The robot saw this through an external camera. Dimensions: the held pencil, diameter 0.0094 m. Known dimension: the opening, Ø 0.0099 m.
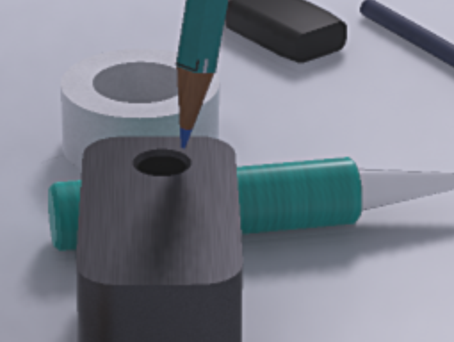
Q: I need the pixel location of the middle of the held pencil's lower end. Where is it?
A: (183, 147)
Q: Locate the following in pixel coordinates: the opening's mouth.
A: (161, 162)
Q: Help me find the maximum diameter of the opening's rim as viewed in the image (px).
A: 49 px
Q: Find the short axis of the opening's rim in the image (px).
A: 23 px
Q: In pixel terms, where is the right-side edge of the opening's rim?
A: (186, 162)
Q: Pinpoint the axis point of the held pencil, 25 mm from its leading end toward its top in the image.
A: (202, 30)
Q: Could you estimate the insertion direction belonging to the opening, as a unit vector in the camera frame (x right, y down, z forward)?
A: [-0.01, 0.90, 0.44]
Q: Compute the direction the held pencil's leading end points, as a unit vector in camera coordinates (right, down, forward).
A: [-0.16, 0.92, 0.35]
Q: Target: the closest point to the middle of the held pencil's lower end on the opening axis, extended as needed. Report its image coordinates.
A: (161, 153)
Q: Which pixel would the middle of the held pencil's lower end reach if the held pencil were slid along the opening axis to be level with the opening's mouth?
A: (183, 156)
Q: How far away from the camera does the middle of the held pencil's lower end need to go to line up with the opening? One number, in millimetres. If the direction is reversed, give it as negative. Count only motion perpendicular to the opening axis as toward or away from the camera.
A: -2.5
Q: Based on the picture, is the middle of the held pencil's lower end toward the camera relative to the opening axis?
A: no
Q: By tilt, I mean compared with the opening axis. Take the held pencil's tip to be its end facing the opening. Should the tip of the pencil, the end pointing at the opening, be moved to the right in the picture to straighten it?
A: Yes
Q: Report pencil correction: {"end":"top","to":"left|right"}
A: {"end":"top","to":"left"}
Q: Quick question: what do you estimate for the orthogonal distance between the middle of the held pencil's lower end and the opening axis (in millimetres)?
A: 4.9 mm
